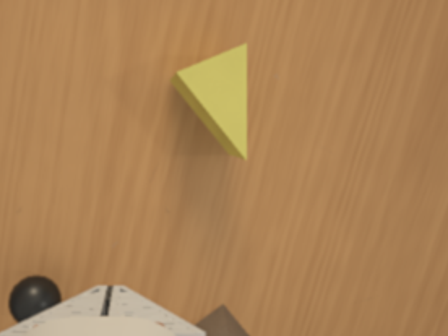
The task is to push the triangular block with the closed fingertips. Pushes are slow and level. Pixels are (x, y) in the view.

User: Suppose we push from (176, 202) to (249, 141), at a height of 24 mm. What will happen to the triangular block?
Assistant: It slides, and turns counterclockwise by about 35° (seen from above).
